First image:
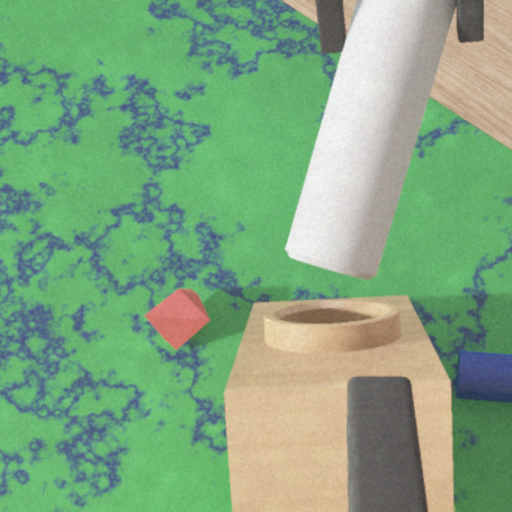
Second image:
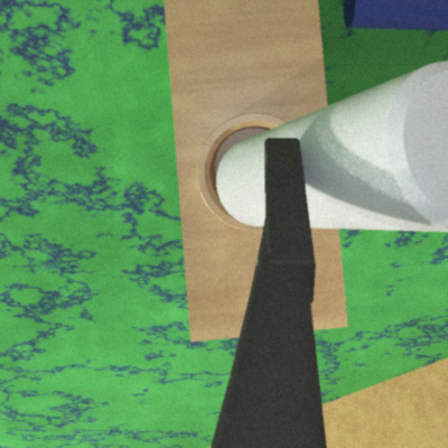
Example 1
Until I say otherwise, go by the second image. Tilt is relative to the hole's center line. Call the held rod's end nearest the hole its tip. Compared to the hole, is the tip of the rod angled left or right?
Left.
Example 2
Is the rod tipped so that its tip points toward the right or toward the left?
Its tip points toward the left.
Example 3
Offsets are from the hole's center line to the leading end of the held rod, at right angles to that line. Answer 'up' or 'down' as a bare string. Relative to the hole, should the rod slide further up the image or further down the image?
up
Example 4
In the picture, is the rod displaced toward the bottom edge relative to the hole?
Yes
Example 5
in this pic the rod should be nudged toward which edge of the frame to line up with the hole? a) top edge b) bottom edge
a
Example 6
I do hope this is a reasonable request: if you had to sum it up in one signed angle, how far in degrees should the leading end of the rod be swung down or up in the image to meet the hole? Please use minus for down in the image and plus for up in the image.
+8°
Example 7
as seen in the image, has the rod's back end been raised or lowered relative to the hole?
it's been raised.
